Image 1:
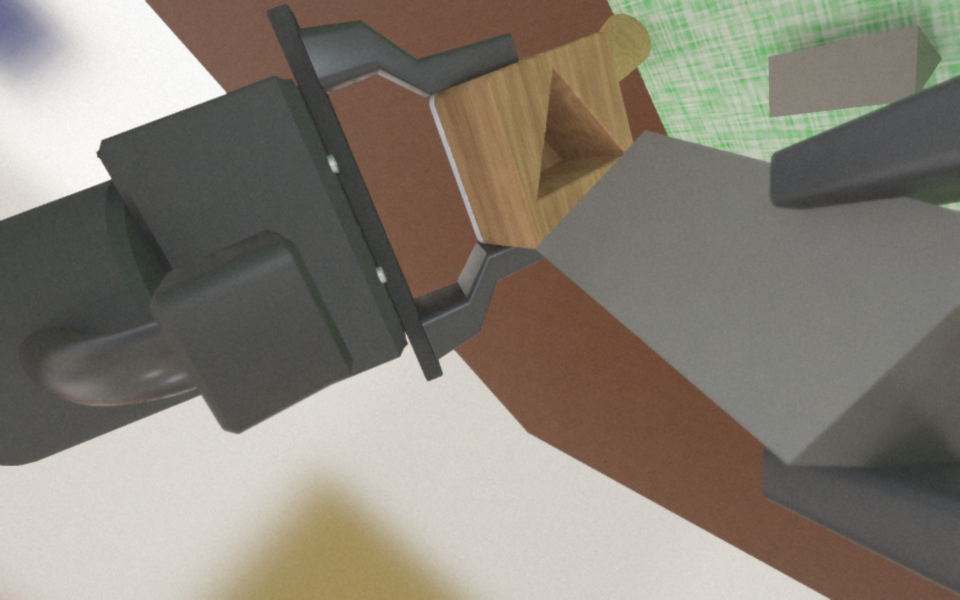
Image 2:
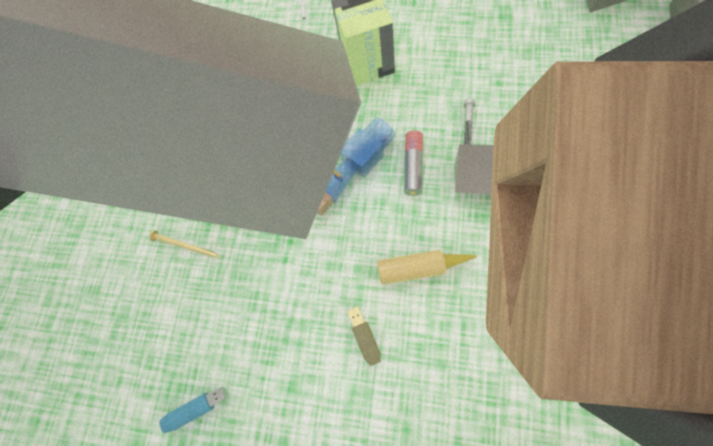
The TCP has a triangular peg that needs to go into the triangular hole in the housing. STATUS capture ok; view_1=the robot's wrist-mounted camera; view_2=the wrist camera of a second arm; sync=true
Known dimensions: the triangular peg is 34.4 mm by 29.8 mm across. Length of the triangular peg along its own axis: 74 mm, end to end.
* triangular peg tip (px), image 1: [614, 218]
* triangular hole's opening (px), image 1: [574, 141]
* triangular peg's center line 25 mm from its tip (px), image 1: [680, 255]
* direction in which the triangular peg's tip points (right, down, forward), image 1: [-0.28, -0.40, 0.87]
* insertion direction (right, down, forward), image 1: [-0.51, -0.15, 0.84]
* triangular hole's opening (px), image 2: [512, 229]
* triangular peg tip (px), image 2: [333, 132]
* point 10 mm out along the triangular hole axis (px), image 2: [458, 227]
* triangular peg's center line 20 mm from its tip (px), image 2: [193, 100]
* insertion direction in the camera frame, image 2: [0.99, 0.04, -0.12]
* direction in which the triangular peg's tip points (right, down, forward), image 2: [0.96, 0.17, 0.20]
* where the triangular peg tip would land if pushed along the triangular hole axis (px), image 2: [554, 135]
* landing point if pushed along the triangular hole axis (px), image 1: [531, 216]
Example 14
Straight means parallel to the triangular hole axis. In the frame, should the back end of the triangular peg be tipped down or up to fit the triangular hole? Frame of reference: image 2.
down
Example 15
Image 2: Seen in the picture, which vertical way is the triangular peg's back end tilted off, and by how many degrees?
Up, 9.3°
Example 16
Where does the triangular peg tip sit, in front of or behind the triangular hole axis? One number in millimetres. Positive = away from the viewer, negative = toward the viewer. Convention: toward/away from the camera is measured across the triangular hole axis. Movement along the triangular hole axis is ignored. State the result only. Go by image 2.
-19.9
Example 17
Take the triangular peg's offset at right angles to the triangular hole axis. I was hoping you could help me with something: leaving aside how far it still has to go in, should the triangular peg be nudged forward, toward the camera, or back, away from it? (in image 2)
back
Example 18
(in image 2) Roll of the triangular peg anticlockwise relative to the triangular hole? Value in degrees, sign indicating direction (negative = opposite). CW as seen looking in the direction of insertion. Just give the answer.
-31.5
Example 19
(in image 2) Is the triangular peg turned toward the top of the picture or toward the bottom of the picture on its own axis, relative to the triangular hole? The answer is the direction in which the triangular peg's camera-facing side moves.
down
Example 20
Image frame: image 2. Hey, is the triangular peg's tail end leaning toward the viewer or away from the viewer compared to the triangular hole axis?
toward
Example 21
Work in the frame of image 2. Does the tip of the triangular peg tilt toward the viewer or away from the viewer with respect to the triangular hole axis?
away
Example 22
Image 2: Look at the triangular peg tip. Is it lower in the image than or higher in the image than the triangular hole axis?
higher
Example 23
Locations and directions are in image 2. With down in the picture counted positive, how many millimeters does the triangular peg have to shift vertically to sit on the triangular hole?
15.1 mm
